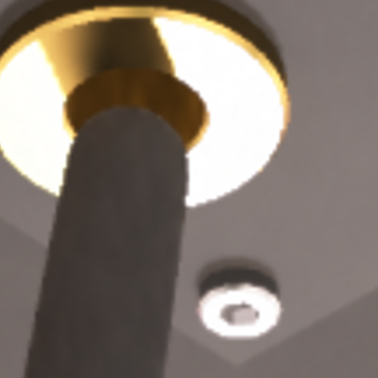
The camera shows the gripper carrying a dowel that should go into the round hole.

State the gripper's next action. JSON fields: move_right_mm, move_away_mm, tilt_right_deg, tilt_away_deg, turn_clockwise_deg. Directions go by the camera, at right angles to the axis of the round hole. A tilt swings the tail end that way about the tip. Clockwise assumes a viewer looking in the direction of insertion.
{"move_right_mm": 0.0, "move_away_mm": -0.1, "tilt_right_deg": 7, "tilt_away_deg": 1, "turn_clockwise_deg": 0}
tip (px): (135, 122)
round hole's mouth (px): (135, 117)
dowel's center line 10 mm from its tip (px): (111, 270)
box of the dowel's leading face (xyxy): [107, 103, 162, 141]
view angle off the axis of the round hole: 50°
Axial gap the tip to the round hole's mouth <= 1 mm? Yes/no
yes
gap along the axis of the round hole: 0 mm
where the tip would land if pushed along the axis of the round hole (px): (135, 119)
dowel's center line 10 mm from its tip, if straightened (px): (133, 273)
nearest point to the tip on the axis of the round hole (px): (135, 121)
